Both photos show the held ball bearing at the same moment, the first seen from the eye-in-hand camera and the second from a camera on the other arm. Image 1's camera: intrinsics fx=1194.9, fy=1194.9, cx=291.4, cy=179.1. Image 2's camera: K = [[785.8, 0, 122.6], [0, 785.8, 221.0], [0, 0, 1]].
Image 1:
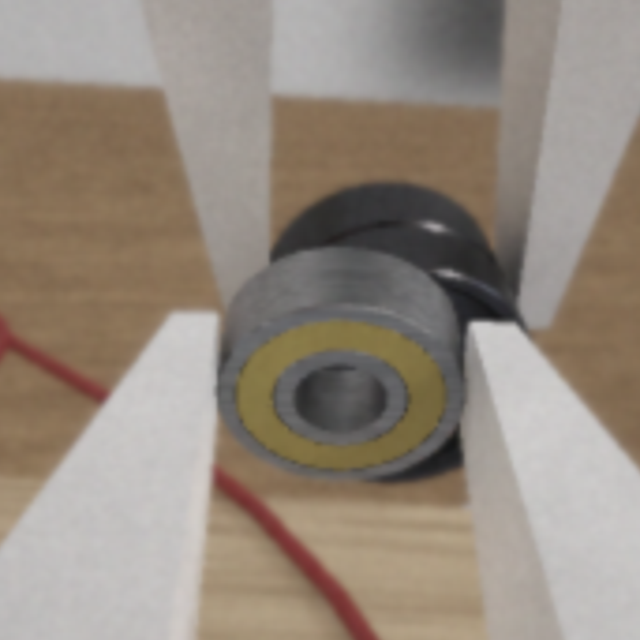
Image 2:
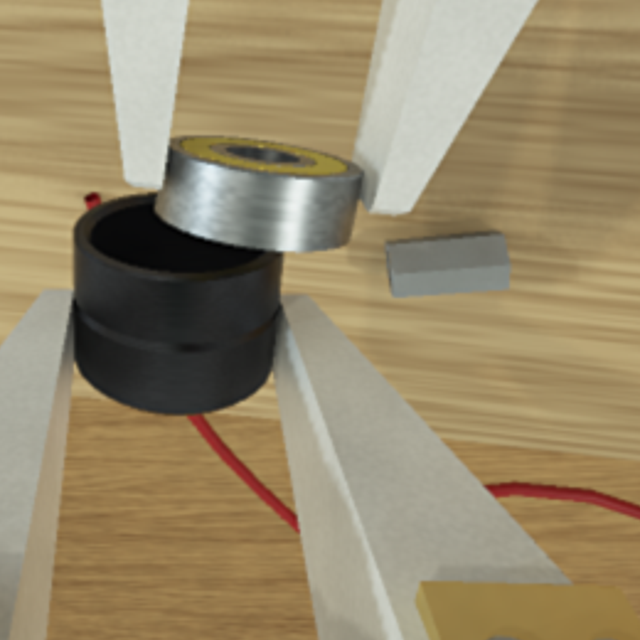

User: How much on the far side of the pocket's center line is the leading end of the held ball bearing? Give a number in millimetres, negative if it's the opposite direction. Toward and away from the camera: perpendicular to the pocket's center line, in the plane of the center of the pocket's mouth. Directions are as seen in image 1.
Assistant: -13.6
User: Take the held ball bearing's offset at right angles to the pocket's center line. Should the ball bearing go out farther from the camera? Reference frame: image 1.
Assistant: Yes
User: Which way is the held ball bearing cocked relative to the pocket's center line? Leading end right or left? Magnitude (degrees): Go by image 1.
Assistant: Right, 7.6°
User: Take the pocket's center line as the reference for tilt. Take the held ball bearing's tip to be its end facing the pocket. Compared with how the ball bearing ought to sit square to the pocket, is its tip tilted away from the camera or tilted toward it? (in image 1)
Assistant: Toward it
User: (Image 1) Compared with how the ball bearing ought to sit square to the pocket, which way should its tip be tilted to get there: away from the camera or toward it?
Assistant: Away from the camera
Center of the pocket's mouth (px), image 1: [405, 383]
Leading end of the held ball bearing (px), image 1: [339, 339]
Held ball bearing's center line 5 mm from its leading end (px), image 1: [340, 370]
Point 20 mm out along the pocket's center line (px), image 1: [435, 496]
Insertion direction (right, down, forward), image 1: [-0.08, -0.46, 0.88]
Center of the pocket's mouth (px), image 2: [178, 229]
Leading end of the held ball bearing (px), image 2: [251, 220]
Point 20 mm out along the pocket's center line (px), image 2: [183, 103]
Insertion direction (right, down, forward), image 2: [-0.01, 0.92, 0.40]
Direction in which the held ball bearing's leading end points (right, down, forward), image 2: [-0.12, 0.96, 0.27]
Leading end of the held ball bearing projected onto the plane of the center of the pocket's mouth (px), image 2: [247, 265]
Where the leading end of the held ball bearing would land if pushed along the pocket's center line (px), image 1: [333, 305]
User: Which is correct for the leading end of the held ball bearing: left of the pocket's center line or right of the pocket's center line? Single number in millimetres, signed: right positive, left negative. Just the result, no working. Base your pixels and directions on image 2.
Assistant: +10.5
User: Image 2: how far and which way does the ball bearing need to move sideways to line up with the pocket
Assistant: 10.5 mm left
